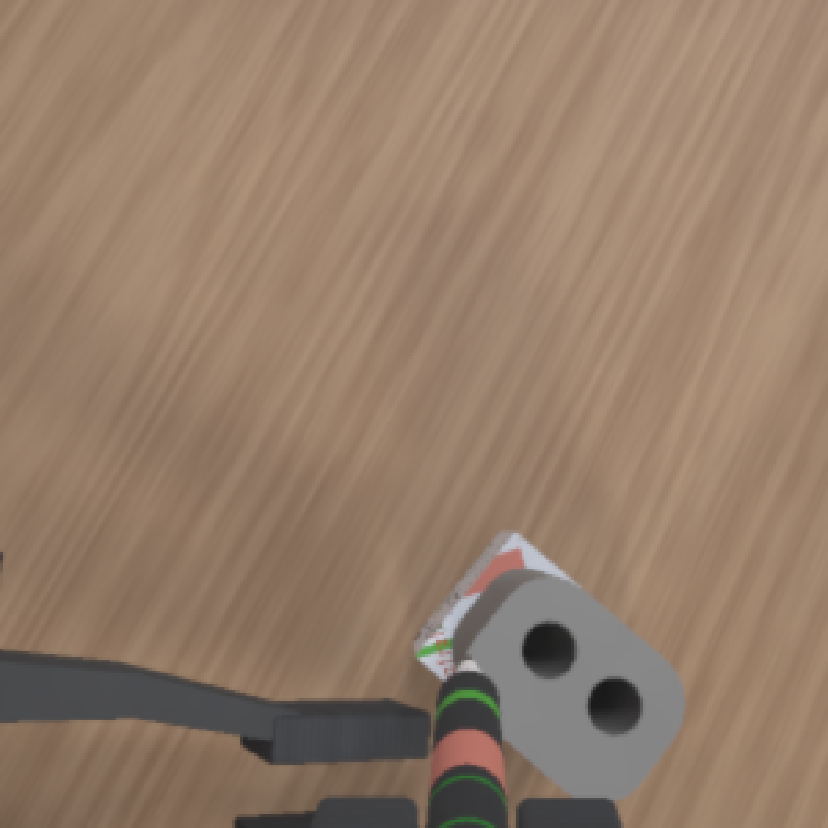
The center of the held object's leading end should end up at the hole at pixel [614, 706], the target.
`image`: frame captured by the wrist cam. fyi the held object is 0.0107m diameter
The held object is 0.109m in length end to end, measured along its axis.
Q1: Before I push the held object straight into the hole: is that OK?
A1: No. Tilt the held object's tail end 3.4° right and 10.3° toward the top of the picture, pivoting on its leading end. Shift the held object 33 mm right and 13 mm toward the bottom of the picture. Then push it straight in.

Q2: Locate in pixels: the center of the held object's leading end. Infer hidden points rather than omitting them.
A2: (468, 658)

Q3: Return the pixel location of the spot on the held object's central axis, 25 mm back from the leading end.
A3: (468, 701)

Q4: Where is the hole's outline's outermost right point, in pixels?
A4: (642, 706)

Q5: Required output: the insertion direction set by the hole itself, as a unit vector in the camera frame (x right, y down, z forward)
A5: [-0.07, 0.19, 0.98]

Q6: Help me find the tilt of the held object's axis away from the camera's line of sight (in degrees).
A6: 16.5°

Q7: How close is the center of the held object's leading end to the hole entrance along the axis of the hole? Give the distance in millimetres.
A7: Can't tell exactly when looking along the axis: about 26 to 54 mm. A look from the side would help.

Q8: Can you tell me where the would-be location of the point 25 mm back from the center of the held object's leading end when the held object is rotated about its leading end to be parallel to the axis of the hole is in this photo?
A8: (476, 674)

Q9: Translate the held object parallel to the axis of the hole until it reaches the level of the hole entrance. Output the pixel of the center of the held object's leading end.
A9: (460, 642)

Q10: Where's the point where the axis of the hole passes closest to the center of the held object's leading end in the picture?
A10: (642, 730)

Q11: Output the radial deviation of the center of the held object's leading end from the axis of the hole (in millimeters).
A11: 36 mm

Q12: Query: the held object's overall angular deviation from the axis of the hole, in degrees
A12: 10.8°
